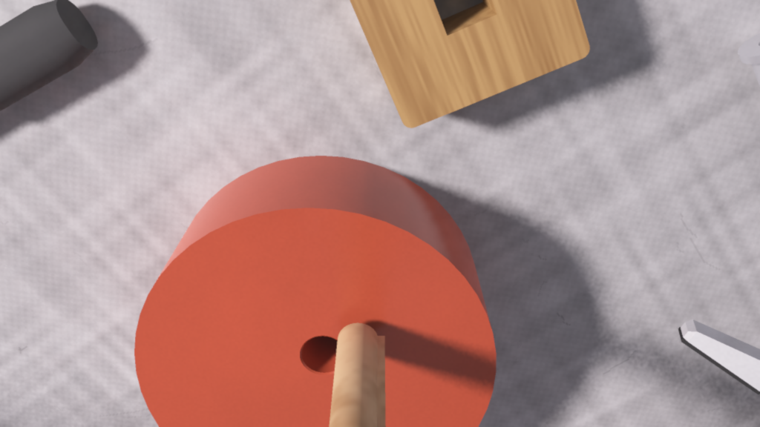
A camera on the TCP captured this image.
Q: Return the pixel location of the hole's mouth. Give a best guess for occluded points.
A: (323, 355)
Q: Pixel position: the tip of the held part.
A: (357, 340)
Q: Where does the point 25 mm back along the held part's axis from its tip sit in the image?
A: (354, 415)
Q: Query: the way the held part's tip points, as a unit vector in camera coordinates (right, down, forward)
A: [0.00, -0.41, 0.91]
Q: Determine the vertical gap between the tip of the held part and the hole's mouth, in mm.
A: 3.4 mm
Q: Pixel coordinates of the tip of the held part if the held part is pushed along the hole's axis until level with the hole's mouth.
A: (358, 331)
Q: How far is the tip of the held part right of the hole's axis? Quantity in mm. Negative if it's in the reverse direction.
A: 7.5
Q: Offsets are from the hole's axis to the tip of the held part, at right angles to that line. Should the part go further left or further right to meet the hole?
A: left
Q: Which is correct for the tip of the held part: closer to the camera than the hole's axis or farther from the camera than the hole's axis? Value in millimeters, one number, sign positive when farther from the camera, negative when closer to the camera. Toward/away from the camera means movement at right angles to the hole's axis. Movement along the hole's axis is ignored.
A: -7.4
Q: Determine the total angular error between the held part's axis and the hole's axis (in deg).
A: 0 degrees
